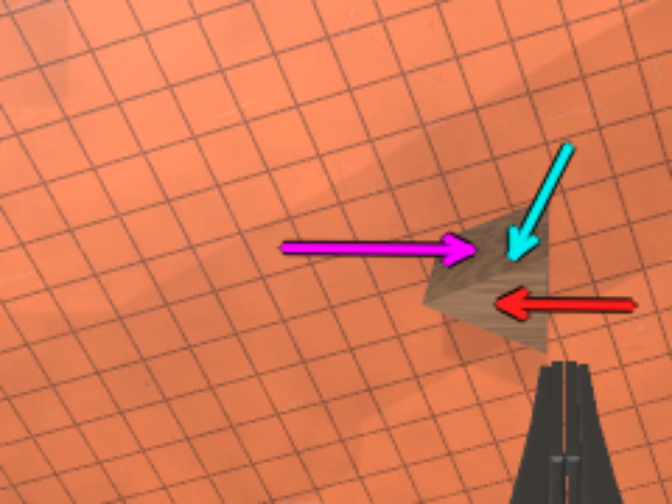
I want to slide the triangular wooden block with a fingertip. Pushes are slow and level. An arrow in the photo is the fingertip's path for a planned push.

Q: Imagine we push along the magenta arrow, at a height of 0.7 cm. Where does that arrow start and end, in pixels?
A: From (285, 247) to (469, 249)

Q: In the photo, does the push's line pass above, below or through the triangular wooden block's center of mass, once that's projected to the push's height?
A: Through it

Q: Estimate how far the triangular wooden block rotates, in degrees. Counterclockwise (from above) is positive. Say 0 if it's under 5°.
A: 0
